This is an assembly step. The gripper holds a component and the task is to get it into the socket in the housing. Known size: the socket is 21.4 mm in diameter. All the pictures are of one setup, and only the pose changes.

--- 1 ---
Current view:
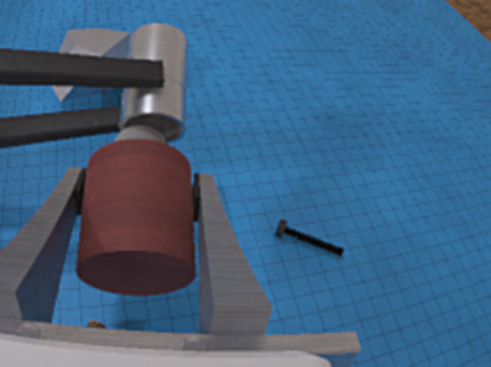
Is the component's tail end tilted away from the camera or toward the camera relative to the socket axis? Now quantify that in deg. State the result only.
12° toward

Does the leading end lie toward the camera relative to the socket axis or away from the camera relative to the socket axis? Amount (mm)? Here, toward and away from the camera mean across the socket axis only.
6 mm away

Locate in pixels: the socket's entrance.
[152, 129]

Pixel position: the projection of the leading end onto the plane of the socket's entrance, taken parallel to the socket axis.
[140, 136]

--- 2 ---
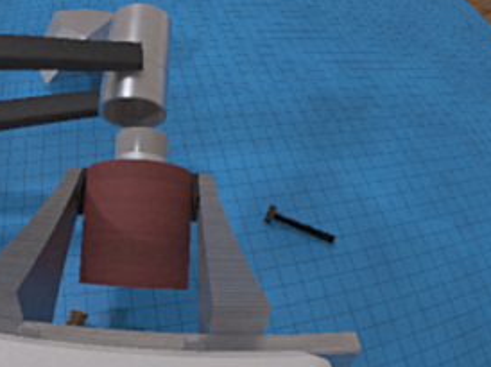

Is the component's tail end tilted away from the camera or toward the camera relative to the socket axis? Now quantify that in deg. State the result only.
7° away

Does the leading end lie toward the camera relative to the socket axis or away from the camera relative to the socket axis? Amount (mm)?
6 mm away

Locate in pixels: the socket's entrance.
[132, 113]

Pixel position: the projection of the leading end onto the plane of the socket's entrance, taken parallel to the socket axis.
[143, 123]

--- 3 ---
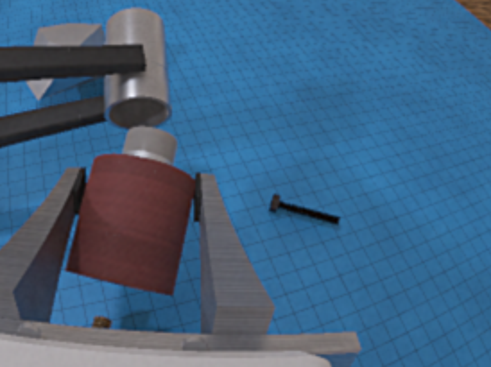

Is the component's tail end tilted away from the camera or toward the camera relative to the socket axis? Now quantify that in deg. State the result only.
7° away

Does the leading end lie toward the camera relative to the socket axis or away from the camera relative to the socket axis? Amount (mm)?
5 mm away

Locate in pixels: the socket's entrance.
[138, 114]

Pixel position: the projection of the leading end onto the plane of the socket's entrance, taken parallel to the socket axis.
[152, 120]

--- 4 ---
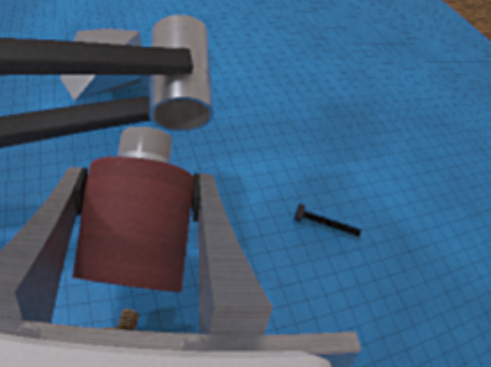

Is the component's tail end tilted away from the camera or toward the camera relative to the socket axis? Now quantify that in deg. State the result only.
9° away

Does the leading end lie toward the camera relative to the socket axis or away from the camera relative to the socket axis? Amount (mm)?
2 mm toward

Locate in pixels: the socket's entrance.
[181, 115]

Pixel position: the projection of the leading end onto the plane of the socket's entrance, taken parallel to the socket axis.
[147, 112]

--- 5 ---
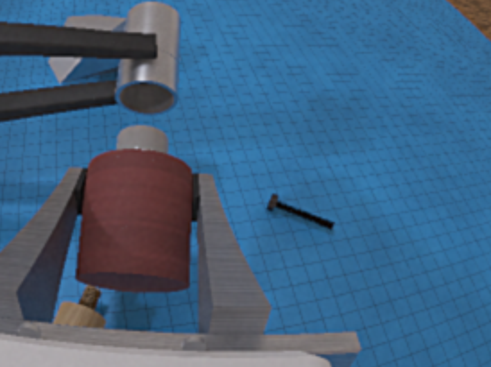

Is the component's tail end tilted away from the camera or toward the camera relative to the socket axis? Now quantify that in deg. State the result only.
0°

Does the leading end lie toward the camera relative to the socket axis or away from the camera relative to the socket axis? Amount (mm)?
0 mm

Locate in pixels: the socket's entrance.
[146, 98]

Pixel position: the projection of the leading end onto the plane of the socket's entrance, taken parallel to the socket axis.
[146, 98]

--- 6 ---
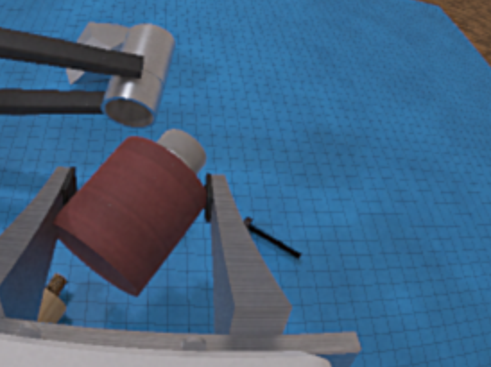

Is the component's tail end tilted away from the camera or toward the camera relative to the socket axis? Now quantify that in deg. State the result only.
0°

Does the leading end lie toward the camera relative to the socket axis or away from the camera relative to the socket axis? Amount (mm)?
19 mm toward

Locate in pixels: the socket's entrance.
[128, 113]

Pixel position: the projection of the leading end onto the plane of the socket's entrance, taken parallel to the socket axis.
[195, 105]

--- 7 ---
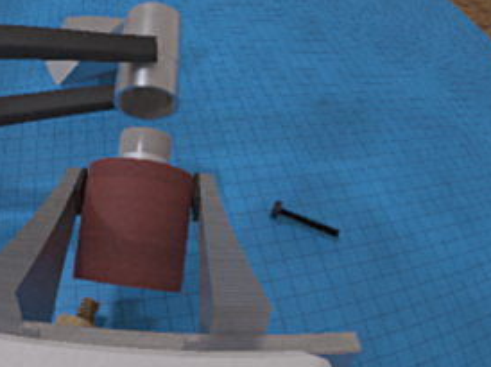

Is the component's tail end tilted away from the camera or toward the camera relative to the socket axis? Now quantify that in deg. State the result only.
9° away

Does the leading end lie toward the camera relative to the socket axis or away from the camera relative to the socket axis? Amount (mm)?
2 mm away

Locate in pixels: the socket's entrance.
[146, 104]

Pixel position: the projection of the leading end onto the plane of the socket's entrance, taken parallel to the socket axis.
[149, 107]

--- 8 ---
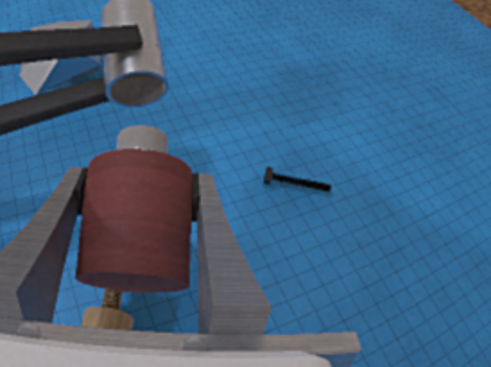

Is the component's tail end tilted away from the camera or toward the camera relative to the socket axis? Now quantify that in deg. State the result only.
0°

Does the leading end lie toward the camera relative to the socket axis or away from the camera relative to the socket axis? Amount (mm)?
2 mm away

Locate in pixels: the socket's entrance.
[137, 90]

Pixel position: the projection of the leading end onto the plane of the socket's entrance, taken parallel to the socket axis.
[137, 93]
